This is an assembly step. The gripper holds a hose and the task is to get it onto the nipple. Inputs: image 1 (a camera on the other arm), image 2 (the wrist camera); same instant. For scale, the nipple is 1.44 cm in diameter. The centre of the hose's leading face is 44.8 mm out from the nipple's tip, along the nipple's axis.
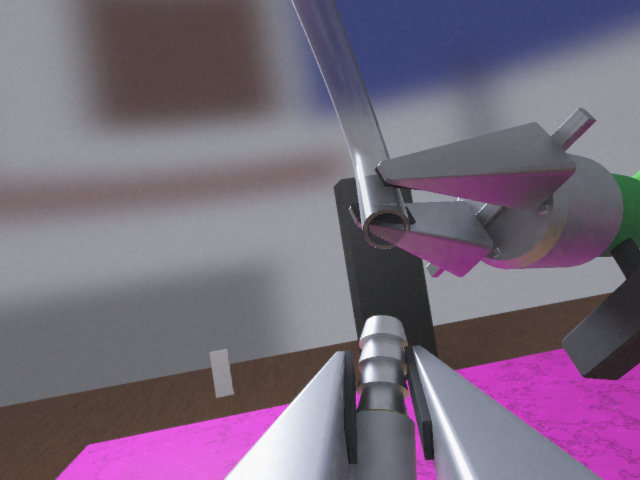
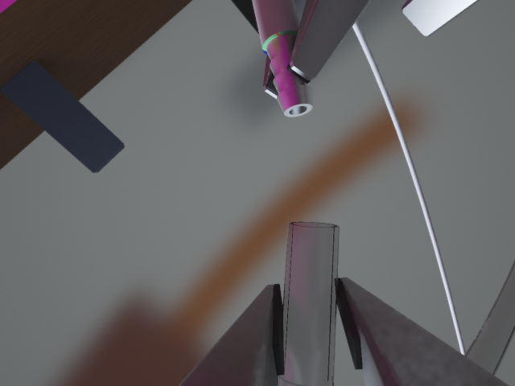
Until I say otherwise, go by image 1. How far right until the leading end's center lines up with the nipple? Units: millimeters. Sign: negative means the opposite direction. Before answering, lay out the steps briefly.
Leading end at (386,229), nipple at (383,325)
Gap along the axis ≈ 44.8 mm
Pushed straight on, it lands at (384,333)
Its miss has a component of 1.1 px right
Scale that way ≈ 3.28 px/mm
Offset = 1.1 / 3.28 = 0.3 mm
Answer: -0.3
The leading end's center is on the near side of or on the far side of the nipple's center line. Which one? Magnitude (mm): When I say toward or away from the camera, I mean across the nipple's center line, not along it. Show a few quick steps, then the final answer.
Image 1: leading end at (386,229), nipple at (383,325)
Image 2: leading end at (313,224), nipple at (298,110)
Let g be the gap along the axis, d the offset away from image 1's camera, and s the offset to the right in image 1
s ≈ 0.3 mm
In image 1 it looks 35.8 mm out along the axis: 0.85 g - 0.52 d = 35.8
In image 2 it looks -3.7 mm across the axis (right is positive): -0.82 d + 0.57 s = -3.7
Solving: g = 45.0 mm, d = 4.7 mm
Answer: 4.7 mm to the far side
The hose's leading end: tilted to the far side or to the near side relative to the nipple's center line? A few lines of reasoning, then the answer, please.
Leading end at (386,229)
50 mm back along its center line: (374,172)
If it were straight, that would be at (387,150)
The difference has a component of 20.1 px to the far side
At about 1.73 px/mm, that's 20.1 / 1.73 = 11.6 mm
Its rear end leans asin(11.6 / 50) = 13° that way, so its leading end points to the near side
Answer: near side
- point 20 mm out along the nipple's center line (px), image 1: (384,273)
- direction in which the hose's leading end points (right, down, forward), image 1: [-0.01, 0.56, -0.83]
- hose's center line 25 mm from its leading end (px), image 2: (309,297)
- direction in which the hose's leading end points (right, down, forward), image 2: [0.08, -0.98, 0.18]
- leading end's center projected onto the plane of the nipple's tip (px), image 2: (288,110)
